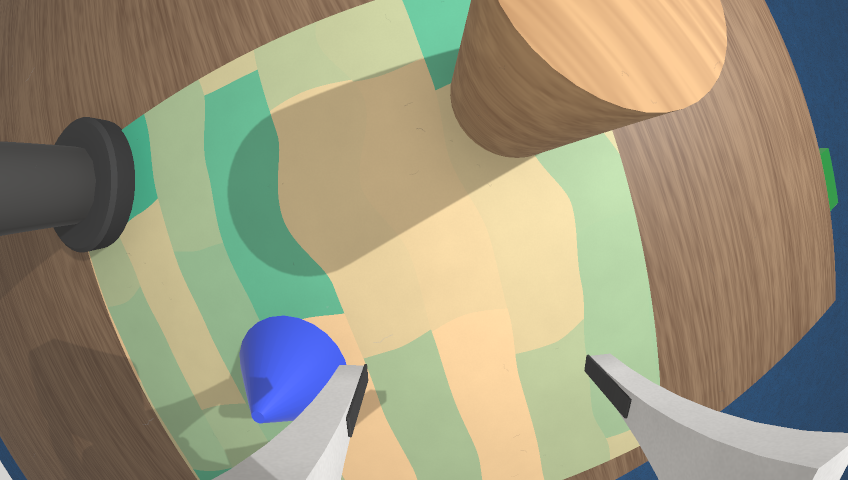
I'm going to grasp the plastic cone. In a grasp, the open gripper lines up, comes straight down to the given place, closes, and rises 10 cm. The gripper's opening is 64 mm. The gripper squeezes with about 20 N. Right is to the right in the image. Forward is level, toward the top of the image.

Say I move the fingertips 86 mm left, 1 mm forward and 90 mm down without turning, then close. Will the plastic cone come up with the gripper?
No.
